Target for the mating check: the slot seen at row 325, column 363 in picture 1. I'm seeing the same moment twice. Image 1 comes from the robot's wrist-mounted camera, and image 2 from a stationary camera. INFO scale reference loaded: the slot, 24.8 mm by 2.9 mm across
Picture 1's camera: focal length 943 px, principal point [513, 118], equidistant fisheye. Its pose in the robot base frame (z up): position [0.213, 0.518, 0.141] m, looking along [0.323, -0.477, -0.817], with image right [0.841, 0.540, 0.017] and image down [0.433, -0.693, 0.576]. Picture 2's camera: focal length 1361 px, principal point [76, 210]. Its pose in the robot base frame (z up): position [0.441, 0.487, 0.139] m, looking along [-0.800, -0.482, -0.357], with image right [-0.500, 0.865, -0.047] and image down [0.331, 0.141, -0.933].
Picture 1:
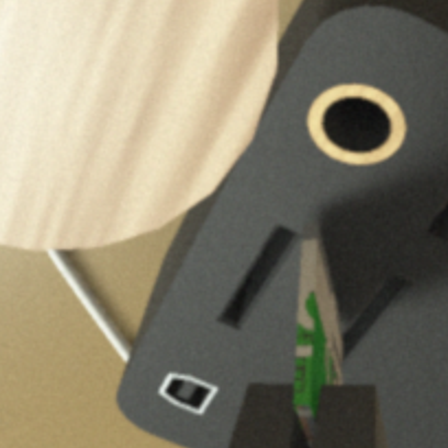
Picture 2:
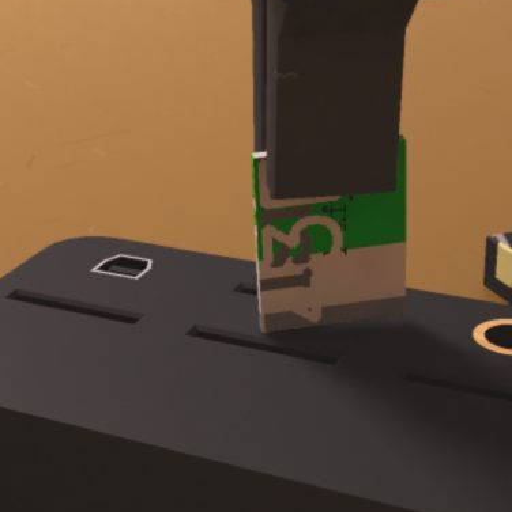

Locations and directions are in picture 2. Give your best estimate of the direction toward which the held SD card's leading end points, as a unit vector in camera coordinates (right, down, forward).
[0.11, 0.89, 0.45]

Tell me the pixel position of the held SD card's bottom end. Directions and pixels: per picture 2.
[332, 321]

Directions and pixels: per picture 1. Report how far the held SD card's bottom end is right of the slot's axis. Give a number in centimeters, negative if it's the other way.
-0.75

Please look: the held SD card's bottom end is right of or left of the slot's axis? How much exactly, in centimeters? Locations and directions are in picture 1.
0.75 cm left

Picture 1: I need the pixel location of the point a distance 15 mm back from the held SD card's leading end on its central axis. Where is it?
[321, 353]

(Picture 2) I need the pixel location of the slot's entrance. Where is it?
[263, 344]

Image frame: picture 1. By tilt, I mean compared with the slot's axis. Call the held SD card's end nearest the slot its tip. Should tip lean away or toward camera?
away

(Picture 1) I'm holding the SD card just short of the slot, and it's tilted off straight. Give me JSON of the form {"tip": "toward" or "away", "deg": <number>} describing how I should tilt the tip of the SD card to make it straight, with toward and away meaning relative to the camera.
{"tip": "away", "deg": 2}

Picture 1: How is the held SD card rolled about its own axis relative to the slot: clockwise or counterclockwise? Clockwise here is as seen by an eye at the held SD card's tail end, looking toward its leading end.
counterclockwise

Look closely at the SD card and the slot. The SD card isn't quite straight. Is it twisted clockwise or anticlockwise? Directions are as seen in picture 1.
anticlockwise

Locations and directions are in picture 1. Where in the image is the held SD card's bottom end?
[323, 276]

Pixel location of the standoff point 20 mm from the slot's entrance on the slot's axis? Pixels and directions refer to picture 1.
[351, 423]

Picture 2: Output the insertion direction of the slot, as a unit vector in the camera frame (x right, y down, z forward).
[0.05, 0.93, 0.36]

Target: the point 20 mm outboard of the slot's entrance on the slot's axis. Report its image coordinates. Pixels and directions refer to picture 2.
[263, 230]

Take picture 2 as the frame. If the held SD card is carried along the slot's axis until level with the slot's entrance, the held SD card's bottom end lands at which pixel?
[332, 326]

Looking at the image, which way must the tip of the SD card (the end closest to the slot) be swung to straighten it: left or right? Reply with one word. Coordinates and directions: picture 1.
right

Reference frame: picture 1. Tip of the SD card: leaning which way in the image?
Left

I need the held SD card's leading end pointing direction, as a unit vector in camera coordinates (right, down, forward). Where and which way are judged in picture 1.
[-0.11, -0.62, 0.77]

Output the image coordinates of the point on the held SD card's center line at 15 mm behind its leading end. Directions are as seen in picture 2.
[330, 241]

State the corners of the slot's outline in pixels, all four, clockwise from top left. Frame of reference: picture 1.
[390, 277], [407, 284], [339, 368], [324, 362]

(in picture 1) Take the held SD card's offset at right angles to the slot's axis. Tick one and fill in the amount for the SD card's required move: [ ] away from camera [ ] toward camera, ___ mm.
Away from camera, 11.0 mm

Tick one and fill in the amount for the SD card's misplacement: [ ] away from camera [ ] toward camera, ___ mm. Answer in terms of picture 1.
Toward camera, 11.0 mm

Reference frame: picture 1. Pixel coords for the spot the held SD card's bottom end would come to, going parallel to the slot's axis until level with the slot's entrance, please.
[324, 271]
